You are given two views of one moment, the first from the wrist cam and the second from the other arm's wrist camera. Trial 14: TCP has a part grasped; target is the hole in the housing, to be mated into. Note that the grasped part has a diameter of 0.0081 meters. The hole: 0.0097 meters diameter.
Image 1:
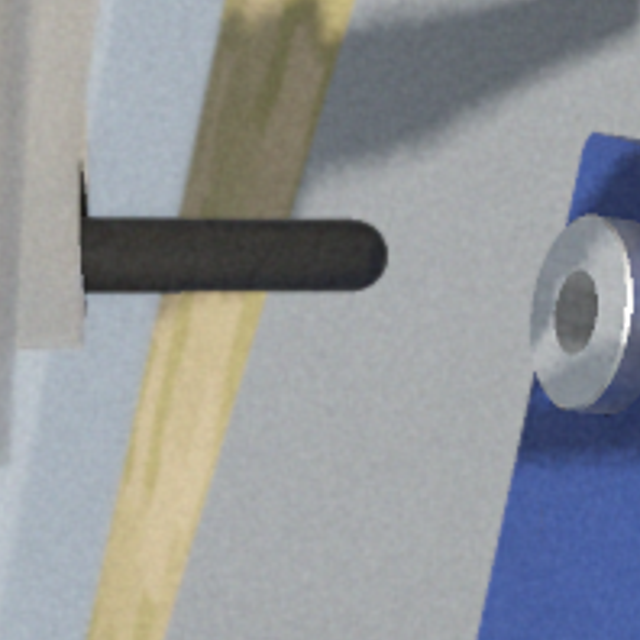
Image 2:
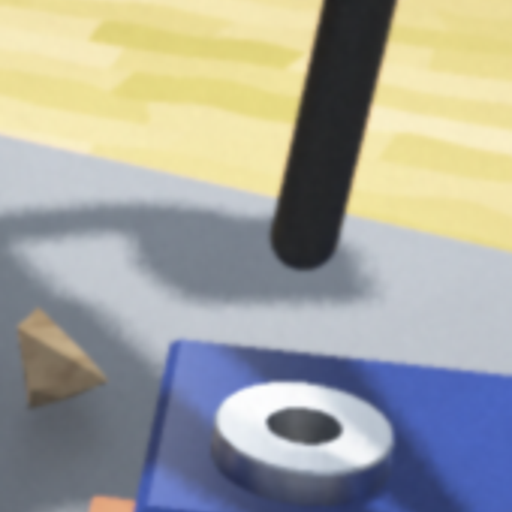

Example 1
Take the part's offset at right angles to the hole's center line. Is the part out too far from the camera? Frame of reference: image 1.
Yes

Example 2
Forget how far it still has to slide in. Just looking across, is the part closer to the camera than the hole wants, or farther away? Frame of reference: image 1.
farther away

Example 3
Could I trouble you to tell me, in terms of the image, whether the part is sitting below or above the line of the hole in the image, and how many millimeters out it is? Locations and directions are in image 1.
Above, 3.7 mm

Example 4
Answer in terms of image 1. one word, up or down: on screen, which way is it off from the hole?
up

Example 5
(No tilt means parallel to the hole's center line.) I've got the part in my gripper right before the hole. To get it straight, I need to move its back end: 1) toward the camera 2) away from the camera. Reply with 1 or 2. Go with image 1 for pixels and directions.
2

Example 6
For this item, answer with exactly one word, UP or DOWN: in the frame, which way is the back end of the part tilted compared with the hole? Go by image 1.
DOWN
